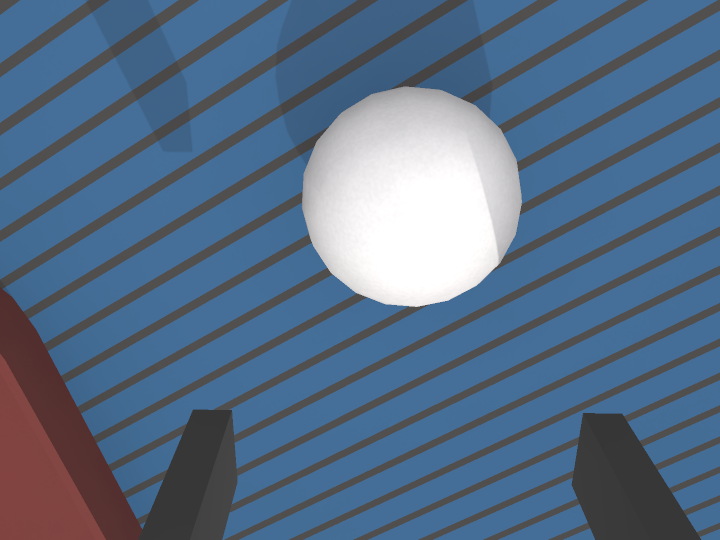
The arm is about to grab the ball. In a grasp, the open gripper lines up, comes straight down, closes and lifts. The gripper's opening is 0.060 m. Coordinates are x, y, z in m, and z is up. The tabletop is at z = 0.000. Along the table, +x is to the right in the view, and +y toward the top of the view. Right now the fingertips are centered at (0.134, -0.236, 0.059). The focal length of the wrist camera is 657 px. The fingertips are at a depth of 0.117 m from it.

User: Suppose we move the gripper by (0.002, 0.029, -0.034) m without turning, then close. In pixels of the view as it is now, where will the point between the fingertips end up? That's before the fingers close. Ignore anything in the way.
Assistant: (408, 227)

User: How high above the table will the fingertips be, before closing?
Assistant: 0.025 m

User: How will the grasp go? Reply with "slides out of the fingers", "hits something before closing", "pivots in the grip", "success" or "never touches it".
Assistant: success
